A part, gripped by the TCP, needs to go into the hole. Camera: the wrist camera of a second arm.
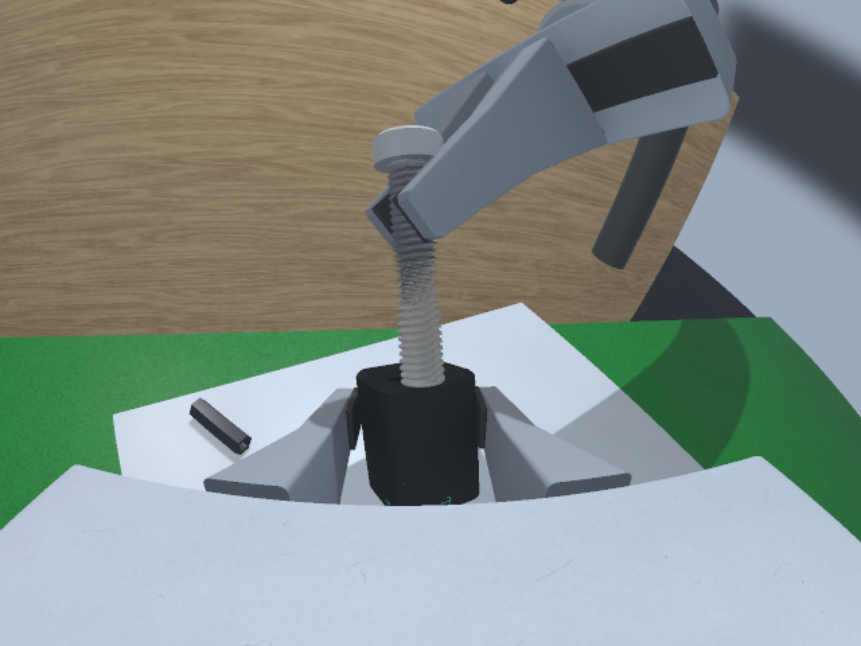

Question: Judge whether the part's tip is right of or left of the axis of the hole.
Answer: Right
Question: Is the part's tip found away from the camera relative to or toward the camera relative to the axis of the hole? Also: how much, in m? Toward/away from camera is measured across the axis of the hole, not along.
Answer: 0.016 m toward
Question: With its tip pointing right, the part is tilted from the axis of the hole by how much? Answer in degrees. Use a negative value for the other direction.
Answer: -1.0
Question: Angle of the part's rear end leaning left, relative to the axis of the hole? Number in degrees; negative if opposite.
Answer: -1.0
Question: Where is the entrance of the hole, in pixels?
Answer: (408,374)
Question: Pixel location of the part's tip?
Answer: (422,381)
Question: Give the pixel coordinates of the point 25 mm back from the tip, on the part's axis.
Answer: (417,287)
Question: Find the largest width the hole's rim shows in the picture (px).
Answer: 41
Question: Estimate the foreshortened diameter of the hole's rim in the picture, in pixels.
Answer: 9
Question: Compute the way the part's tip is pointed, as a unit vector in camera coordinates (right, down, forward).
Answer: [0.06, 0.99, 0.11]
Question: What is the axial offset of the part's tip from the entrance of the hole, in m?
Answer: 0.001
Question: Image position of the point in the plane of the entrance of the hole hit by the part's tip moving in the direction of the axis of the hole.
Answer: (423,387)
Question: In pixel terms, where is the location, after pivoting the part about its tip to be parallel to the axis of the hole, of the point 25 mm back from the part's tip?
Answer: (415,287)
